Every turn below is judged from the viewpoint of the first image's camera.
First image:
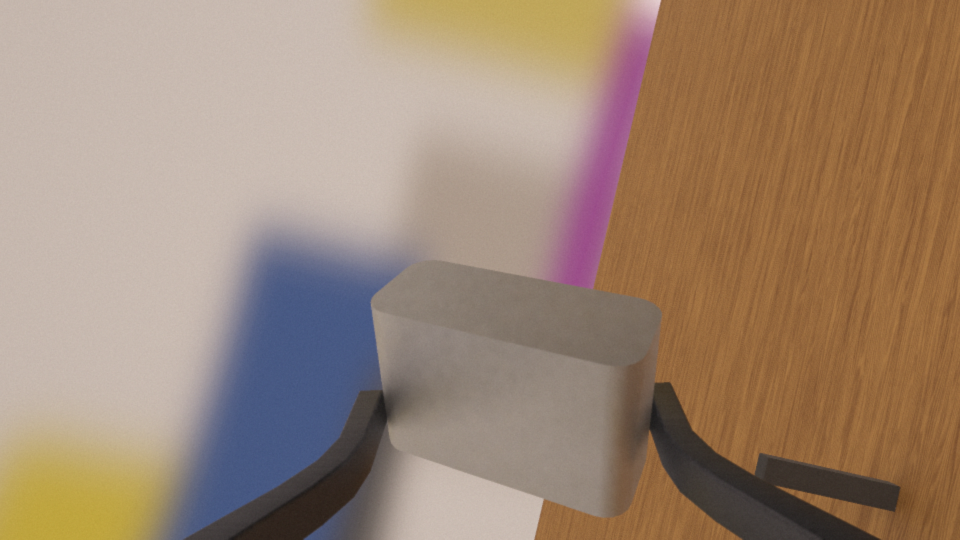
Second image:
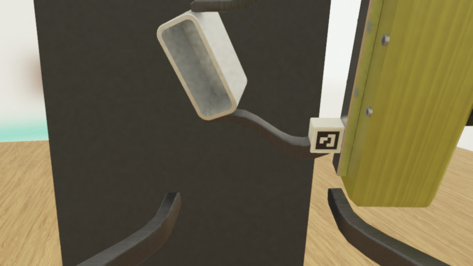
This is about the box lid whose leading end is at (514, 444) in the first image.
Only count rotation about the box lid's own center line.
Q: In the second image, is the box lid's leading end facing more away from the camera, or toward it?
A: Toward

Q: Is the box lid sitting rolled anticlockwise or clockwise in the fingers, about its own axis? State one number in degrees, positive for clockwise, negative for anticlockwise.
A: 23

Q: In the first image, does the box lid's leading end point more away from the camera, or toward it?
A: Away
